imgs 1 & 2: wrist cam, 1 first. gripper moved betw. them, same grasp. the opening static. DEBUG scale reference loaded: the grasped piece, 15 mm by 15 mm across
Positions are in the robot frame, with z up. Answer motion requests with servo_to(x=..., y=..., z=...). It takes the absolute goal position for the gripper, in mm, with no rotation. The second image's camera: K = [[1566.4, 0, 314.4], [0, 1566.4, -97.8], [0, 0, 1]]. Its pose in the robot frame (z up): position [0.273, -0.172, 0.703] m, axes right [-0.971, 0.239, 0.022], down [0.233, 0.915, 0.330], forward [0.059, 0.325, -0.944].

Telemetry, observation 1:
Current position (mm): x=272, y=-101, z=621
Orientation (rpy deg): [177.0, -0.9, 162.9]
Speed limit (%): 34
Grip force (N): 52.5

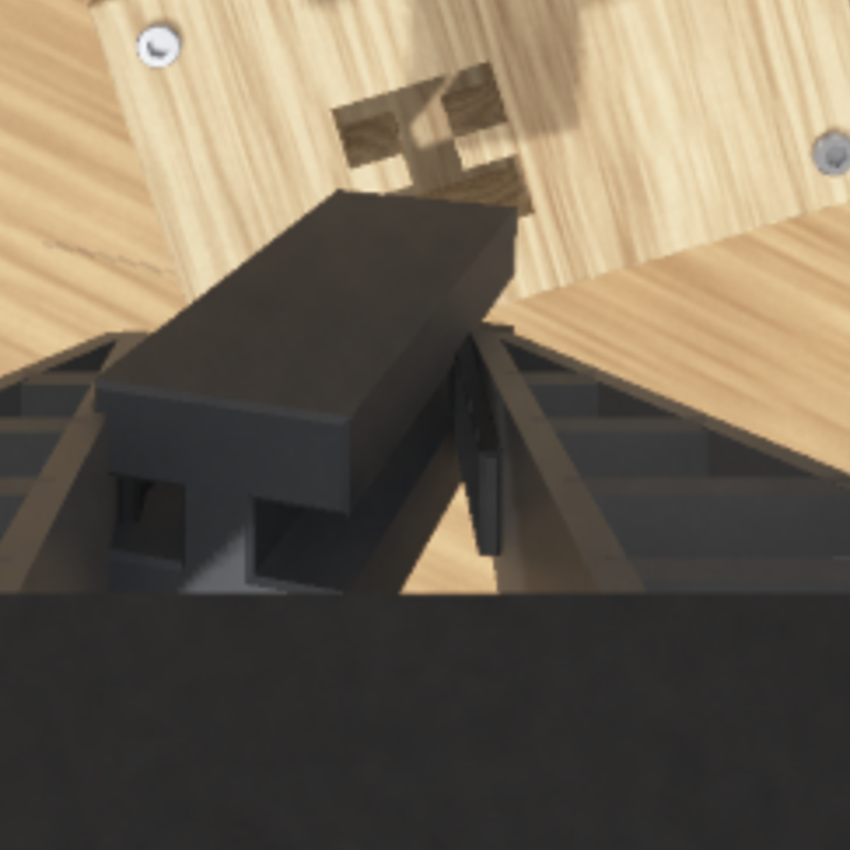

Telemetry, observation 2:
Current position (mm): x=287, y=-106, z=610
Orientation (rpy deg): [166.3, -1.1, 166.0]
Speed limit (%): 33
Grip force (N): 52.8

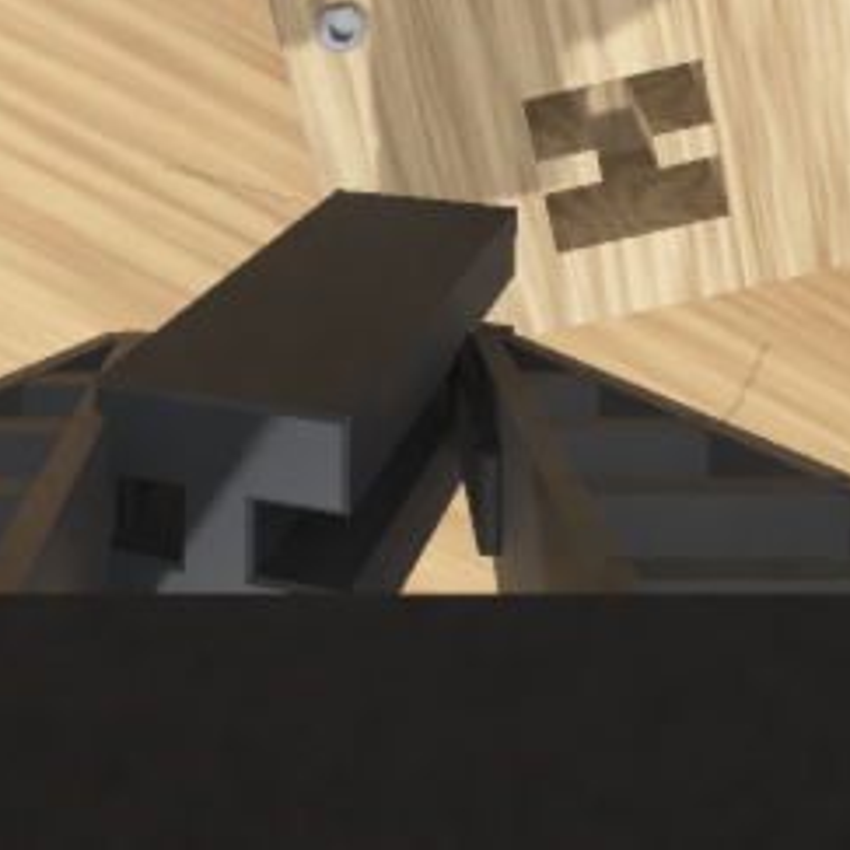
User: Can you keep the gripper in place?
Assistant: servo_to(x=287, y=-106, z=610)

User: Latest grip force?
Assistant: 52.8 N

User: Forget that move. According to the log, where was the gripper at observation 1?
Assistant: x=272, y=-101, z=621
